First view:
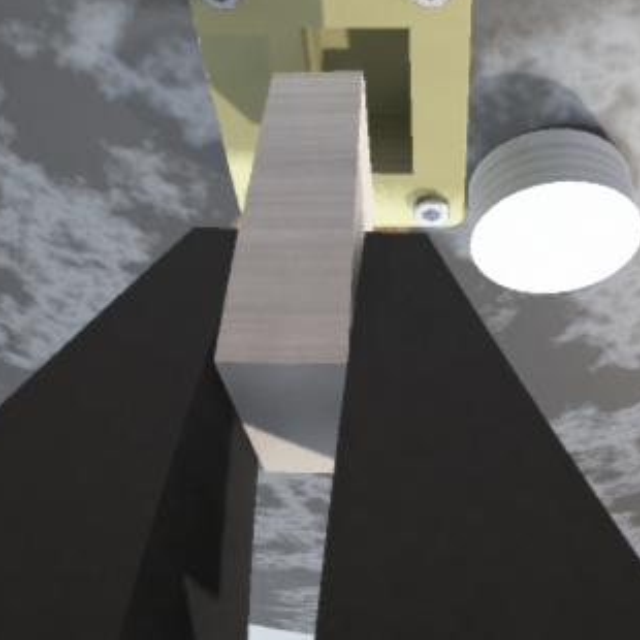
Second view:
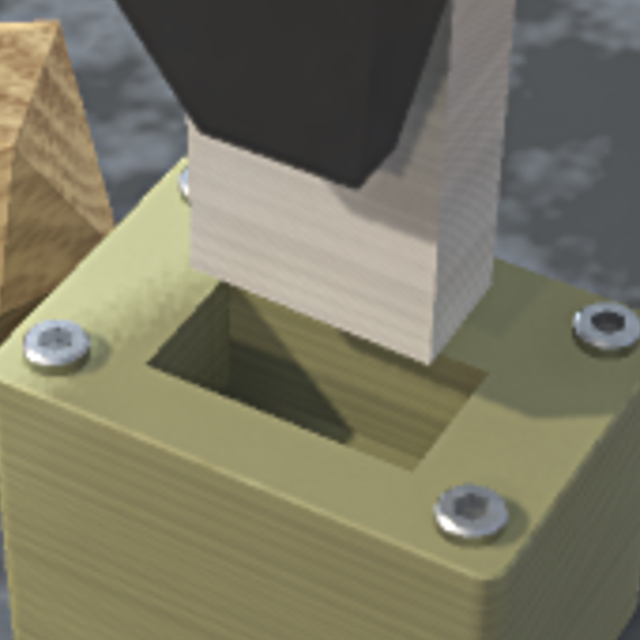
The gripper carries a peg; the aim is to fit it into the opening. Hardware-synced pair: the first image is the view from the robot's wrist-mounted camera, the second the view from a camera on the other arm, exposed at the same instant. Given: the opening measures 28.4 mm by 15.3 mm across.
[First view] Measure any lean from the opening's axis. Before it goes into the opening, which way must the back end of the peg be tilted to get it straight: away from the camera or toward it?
The back end must be tilted 1.9° away from the camera.
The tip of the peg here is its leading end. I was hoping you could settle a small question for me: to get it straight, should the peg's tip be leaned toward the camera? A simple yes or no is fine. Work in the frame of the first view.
Yes
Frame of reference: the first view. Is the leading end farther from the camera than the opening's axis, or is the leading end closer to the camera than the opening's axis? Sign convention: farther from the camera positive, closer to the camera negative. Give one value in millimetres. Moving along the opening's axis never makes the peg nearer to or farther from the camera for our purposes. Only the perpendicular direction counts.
0.8
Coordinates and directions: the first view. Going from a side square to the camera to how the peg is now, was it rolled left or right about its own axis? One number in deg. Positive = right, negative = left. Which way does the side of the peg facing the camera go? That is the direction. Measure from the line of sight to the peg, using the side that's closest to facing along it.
-10.2
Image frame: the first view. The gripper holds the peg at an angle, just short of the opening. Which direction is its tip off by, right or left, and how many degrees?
Left, 2.0 degrees
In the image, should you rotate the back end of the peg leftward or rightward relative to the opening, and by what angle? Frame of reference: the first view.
Leftward, 2.0°
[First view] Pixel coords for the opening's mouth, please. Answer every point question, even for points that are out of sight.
(360, 106)
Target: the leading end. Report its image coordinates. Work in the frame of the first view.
(326, 144)
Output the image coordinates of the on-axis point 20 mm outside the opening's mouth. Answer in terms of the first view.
(348, 205)
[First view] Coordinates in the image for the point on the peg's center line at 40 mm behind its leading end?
(302, 396)
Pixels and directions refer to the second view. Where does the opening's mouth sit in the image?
(316, 368)
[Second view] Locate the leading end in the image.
(340, 276)
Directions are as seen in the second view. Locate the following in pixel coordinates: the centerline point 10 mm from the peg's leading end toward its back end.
(342, 195)
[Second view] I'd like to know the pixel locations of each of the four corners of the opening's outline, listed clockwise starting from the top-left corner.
(228, 272), (489, 372), (412, 472), (144, 364)
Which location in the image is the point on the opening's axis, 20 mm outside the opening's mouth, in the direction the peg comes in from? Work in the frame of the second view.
(319, 202)
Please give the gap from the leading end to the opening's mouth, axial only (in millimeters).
8.3 mm
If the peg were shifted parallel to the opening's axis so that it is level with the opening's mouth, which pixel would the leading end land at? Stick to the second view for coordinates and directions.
(338, 342)
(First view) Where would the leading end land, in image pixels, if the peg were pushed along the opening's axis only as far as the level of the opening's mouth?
(332, 106)
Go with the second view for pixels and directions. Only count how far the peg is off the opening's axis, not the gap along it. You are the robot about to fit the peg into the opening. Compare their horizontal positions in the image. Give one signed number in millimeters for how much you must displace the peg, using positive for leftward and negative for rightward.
+2.0 mm
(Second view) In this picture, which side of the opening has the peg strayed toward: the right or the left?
It has strayed toward the right.
